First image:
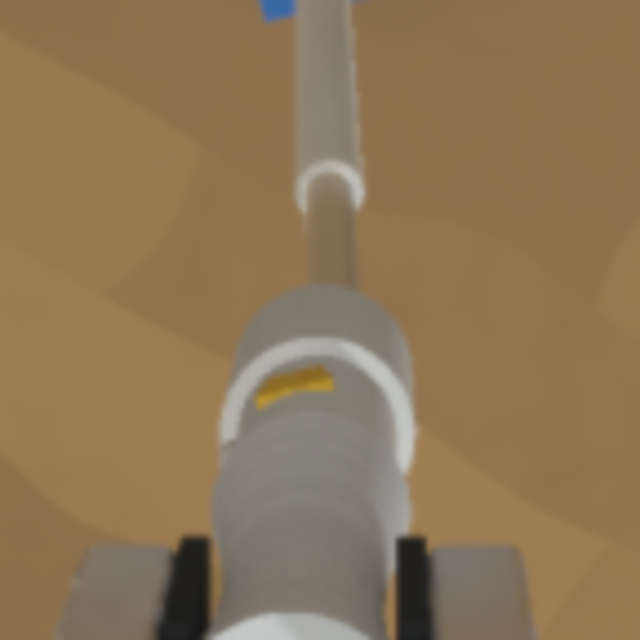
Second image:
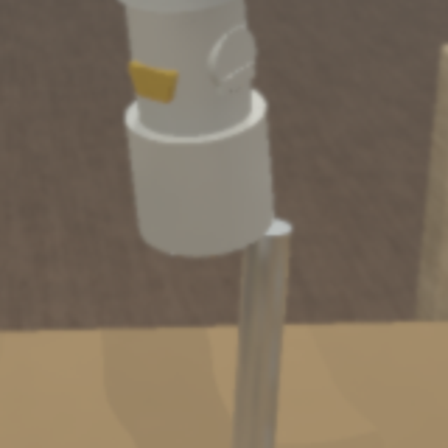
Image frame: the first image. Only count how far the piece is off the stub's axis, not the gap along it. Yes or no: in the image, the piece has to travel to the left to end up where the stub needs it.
No
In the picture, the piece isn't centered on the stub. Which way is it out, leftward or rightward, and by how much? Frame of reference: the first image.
Leftward, 1.3 mm
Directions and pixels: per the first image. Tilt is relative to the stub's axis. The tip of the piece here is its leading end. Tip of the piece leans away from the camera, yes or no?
Yes
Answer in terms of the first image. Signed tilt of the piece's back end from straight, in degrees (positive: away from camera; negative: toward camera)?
-12°
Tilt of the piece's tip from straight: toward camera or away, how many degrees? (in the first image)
Away, 12°
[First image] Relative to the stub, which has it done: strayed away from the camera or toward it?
toward
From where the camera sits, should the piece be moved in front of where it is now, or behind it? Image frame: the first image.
behind
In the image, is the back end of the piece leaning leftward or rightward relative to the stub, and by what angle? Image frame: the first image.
Leftward, 2°
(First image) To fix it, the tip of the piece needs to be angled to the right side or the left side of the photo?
It needs to be angled to the left side.
